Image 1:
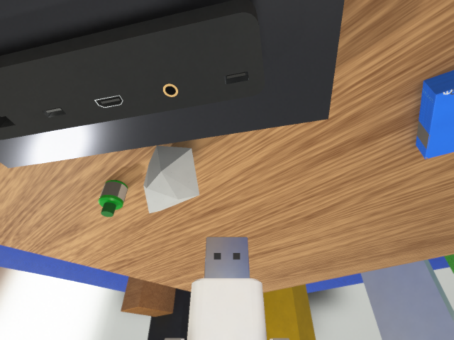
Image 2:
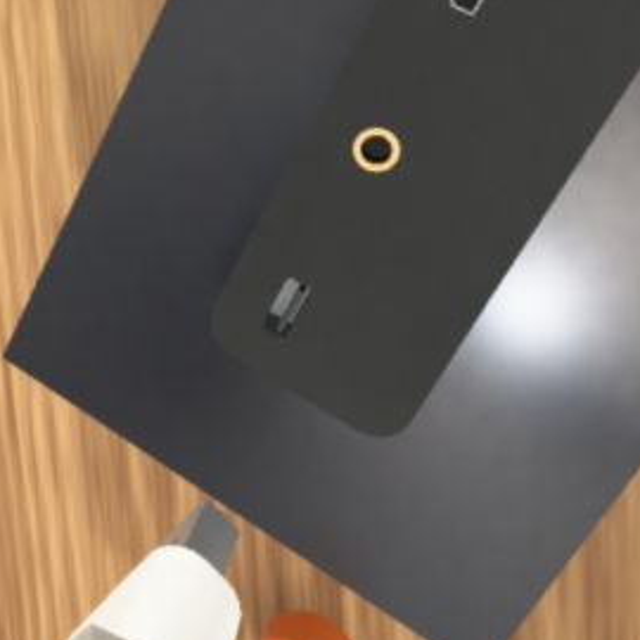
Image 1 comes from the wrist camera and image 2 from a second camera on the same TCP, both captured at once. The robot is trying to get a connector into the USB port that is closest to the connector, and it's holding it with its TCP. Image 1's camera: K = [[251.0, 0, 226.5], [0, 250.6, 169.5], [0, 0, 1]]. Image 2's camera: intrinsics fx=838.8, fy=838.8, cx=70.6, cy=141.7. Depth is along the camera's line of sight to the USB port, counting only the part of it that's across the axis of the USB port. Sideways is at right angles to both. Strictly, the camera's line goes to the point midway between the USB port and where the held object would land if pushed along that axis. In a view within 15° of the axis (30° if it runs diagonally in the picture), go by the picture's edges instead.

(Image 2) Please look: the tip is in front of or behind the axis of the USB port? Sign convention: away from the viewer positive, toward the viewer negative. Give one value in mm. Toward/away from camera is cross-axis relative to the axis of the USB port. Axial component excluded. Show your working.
Image 2: tip at (186, 549), USB port at (285, 310)
Image 1: tip at (226, 239), USB port at (236, 78)
Let g be the gap along the axis, d the offset away from image 2's camera, and s the offset to the right in image 2
s ≈ 1.6 mm
In image 2 it looks 25.4 mm out along the axis: 0.34 g + 0.94 d - 0.01 s = 25.4
In image 1 it looks 44.7 mm out along the axis: 0.52 g - 0.17 d - 0.84 s = 44.7
Solving: g = 87.1 mm, d = -4.5 mm
So: -4.5
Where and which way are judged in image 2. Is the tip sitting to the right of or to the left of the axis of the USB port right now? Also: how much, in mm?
1.6 mm right
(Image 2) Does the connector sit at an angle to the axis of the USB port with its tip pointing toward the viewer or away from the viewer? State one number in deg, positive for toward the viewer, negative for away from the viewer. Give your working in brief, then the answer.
Tip at (186, 549)
10 mm back along its center line: (157, 614)
If it were straight, that would be at (157, 614)
The difference has a component of 0.0 px toward the viewer
At about 9.58 px/mm, that's 0.0 / 9.58 = 0.0 mm
Its tail end leans asin(0.0 / 10) = 0° that way
So: 0
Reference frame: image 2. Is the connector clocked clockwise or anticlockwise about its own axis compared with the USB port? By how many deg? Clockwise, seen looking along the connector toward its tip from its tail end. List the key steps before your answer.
Across its tip, its midline runs from (169, 533) to (204, 567)
Matched to the USB port, that would run from (167, 536) to (207, 563)
So it's rolled about 12° clockwise
So: 12° clockwise
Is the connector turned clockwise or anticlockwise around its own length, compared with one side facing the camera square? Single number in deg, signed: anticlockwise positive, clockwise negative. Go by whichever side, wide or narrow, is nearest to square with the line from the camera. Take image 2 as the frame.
-17
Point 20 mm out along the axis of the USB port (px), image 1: (237, 101)
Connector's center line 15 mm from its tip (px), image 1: (226, 295)
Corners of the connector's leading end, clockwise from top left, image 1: (206, 236), (247, 236), (246, 242), (207, 242)
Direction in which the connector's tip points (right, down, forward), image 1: [0.00, -0.78, 0.63]
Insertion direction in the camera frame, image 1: [0.00, -0.78, 0.63]
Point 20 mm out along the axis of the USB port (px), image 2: (268, 345)
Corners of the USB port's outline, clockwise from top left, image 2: (288, 277), (312, 290), (282, 342), (259, 329)
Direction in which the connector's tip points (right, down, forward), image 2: [0.38, -0.12, 0.92]
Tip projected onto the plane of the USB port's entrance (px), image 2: (302, 293)
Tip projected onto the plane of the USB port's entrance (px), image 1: (226, 77)
